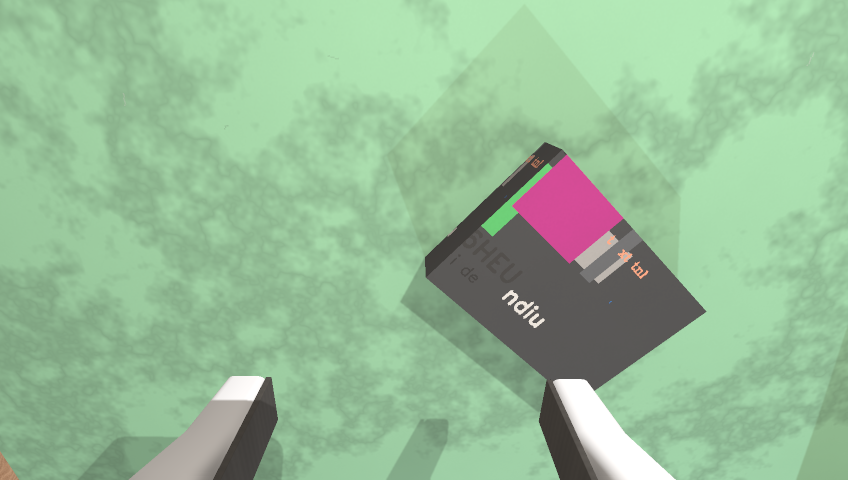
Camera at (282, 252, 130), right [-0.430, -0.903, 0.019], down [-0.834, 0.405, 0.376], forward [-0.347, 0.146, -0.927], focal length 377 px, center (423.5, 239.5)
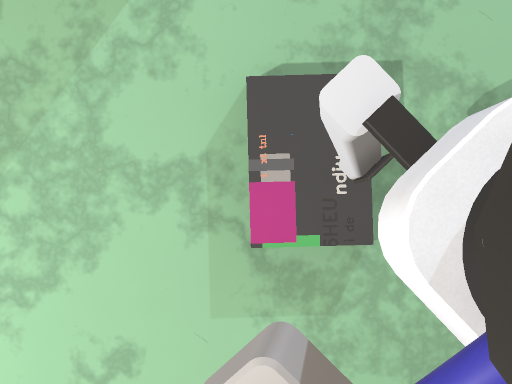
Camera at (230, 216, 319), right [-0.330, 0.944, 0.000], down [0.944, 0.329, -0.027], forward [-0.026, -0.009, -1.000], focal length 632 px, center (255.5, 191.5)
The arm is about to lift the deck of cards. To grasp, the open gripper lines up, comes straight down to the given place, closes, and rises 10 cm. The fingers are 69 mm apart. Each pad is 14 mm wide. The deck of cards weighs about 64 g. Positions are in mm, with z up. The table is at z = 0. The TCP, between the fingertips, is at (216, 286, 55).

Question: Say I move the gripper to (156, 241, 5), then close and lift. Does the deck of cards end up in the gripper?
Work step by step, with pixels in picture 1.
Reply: Open fingertips: (489, 367) and (652, 369)
Their height above the table: 5 mm
Way in: clear.
The fingers overlap it by 12 mm from their tips.
They meet a corner or a slope.
That's too steep for friction to hold.
Answer: No

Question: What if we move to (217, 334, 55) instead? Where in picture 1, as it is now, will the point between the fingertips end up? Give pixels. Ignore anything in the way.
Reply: (250, 455)

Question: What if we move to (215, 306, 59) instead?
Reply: (341, 440)

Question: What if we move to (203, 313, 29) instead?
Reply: (358, 395)

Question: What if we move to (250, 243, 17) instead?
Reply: (489, 178)

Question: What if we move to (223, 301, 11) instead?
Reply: (365, 307)

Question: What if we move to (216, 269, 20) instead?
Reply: (457, 302)

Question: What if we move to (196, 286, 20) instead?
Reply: (435, 362)
